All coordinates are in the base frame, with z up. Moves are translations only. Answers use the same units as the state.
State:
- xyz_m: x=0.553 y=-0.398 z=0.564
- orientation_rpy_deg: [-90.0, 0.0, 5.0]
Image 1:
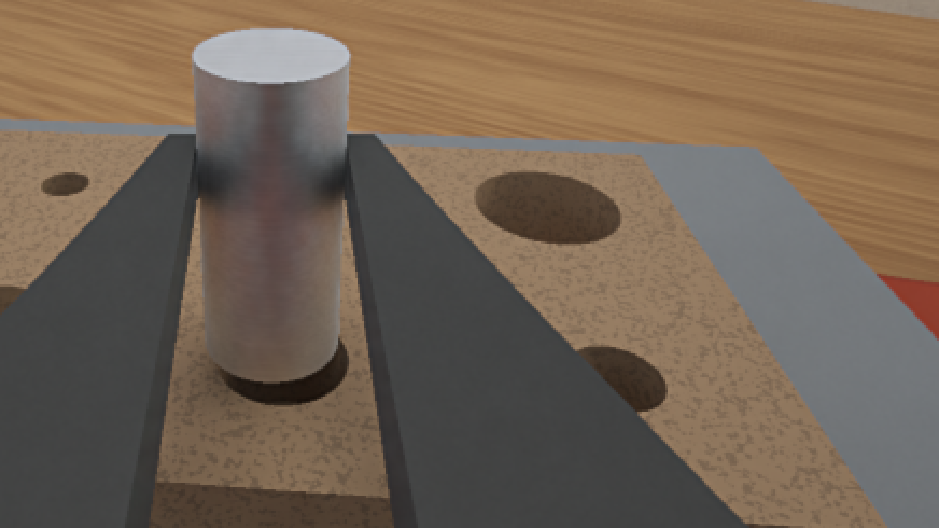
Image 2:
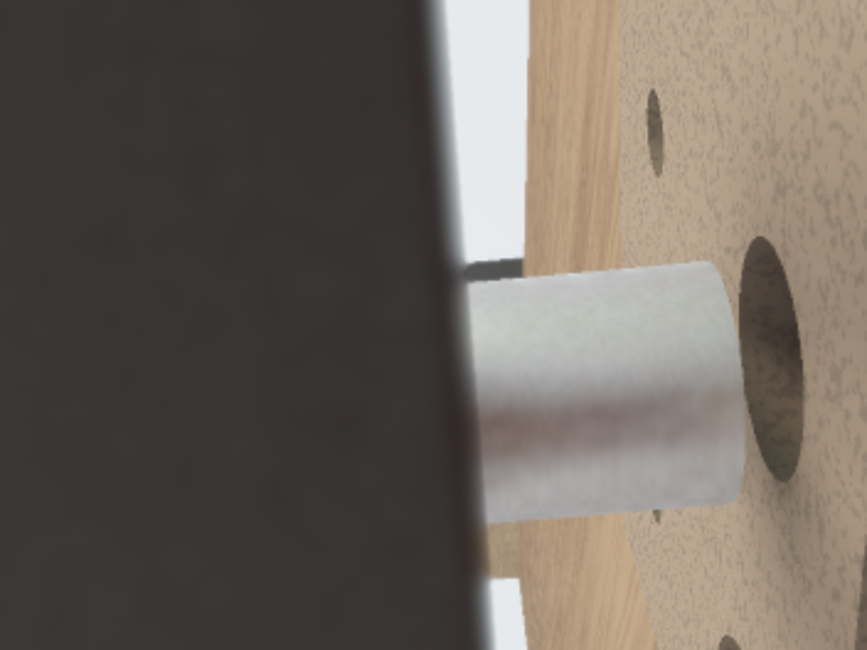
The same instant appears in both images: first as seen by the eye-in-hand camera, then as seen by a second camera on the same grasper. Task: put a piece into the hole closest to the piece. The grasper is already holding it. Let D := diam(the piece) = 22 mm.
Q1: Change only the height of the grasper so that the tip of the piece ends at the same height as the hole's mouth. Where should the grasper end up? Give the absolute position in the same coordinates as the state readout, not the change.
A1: x=0.553 y=-0.398 z=0.559
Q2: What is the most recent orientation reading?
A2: [-90.0, 0.0, 5.0]
